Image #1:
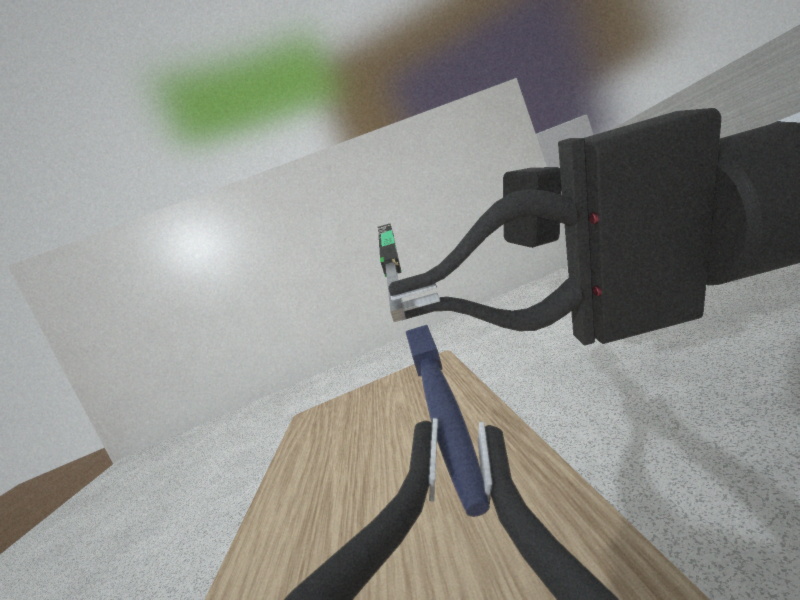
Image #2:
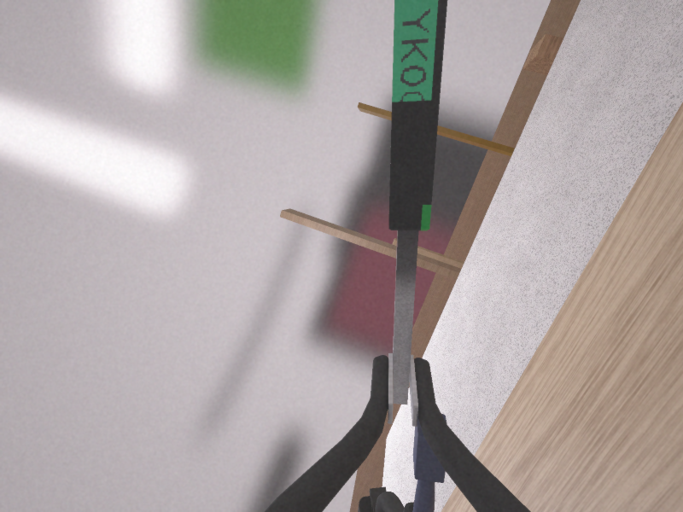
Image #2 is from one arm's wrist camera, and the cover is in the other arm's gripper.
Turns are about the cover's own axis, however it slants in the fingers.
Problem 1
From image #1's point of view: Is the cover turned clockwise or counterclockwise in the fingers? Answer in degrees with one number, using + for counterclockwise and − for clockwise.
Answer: 14
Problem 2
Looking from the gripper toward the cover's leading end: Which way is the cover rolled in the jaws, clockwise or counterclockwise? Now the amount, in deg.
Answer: Counterclockwise, 14°
